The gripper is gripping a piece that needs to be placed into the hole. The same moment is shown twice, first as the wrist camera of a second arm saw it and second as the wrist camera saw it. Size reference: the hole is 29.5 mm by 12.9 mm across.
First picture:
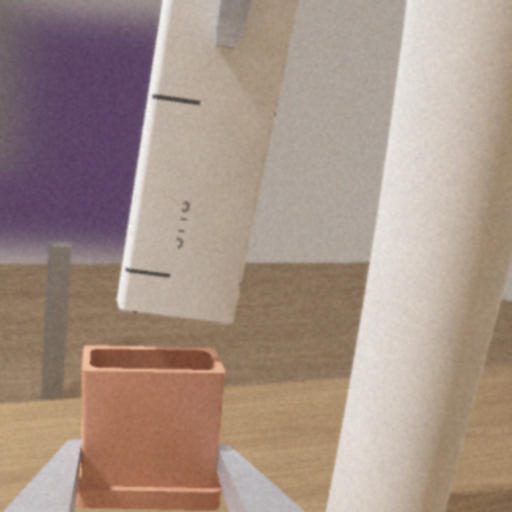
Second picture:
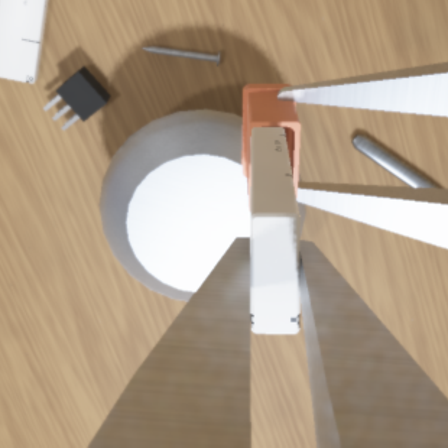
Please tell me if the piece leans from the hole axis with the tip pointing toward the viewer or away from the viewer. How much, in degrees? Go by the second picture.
Away, 7°
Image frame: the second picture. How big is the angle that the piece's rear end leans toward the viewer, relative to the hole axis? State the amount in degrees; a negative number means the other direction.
7
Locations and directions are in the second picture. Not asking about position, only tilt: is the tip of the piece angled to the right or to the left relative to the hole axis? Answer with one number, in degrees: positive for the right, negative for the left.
1
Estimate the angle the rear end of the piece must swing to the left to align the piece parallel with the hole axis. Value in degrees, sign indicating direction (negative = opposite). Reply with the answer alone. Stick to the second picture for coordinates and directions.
-1
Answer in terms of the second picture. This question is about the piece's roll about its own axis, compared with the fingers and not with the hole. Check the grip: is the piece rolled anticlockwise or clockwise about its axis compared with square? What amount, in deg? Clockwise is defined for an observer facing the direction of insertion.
Anticlockwise, 4°
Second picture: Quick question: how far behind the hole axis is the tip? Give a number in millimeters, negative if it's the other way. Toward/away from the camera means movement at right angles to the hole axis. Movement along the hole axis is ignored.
-5
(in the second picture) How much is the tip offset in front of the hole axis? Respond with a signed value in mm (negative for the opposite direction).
5
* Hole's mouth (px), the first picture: (151, 358)
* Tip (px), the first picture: (173, 313)
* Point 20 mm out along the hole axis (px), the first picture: (155, 277)
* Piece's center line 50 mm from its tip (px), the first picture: (212, 93)
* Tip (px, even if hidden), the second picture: (268, 168)
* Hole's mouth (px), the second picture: (273, 168)
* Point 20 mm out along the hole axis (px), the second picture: (278, 196)
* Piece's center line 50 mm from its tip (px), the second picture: (272, 232)
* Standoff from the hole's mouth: 11 mm
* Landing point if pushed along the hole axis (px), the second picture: (266, 154)
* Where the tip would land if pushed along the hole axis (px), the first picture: (171, 355)
